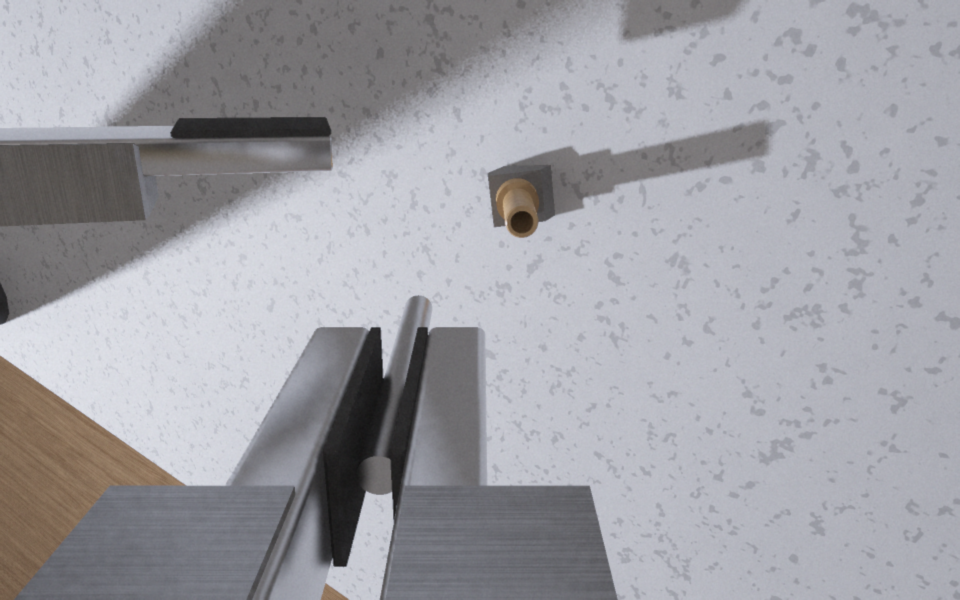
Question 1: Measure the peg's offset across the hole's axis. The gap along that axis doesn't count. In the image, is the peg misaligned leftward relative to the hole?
Yes

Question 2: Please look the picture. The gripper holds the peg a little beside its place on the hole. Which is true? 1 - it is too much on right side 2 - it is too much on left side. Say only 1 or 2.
2

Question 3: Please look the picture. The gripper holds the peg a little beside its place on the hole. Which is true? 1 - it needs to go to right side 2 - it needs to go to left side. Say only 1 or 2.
1

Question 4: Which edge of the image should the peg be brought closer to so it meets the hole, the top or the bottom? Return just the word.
top

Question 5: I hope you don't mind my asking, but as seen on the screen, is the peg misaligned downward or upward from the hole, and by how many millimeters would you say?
Downward, 9.4 mm
